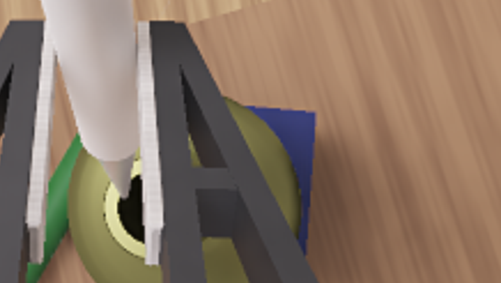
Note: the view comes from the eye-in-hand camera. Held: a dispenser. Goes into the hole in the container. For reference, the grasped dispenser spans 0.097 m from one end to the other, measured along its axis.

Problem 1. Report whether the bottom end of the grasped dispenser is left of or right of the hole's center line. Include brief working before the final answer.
Leading end at (124, 194), hole at (152, 207)
Gap along the axis ≈ 5.5 mm
Pushed straight in, it lands at (129, 194)
Its miss has a component of 23.2 px left
Scale that way ≈ 5.21 px/mm
Offset = 23.2 / 5.21 = 4.5 mm
=> Left

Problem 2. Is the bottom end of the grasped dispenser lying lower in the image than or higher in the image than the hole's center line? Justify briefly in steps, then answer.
Leading end at (124, 194), hole at (152, 207)
Gap along the axis ≈ 5.5 mm
Pushed straight in, it lands at (129, 194)
Its miss has a component of 13.5 px up in the image
Scale that way ≈ 5.38 px/mm
Offset = 13.5 / 5.38 = 2.5 mm
=> Higher

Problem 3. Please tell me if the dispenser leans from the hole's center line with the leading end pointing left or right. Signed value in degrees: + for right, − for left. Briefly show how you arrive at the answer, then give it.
Leading end at (124, 194)
50 mm back along its center line: (105, 97)
If it were straight, that would be at (54, 195)
The difference has a component of 47.7 px right
At about 7.23 px/mm, that's 47.7 / 7.23 = 6.6 mm
Its rear end leans asin(6.6 / 50) = 8° that way, so its leading end points left
=> -8

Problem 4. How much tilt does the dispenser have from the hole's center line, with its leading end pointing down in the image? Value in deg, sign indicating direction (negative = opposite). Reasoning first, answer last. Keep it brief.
Leading end at (124, 194)
50 mm back along its center line: (105, 97)
If it were straight, that would be at (54, 195)
The difference has a component of 98.3 px up in the image
At about 7.49 px/mm, that's 98.3 / 7.49 = 13.1 mm
Its rear end leans asin(13.1 / 50) = 15° that way, so its leading end points down in the image
=> 15
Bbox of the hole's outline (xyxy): [117, 171, 189, 245]
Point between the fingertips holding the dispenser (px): (96, 38)
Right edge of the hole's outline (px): (189, 208)
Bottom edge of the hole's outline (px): (153, 245)
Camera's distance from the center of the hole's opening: 17.9 cm
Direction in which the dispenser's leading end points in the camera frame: [0.10, 0.43, 0.90]
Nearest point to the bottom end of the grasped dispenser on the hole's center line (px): (148, 208)
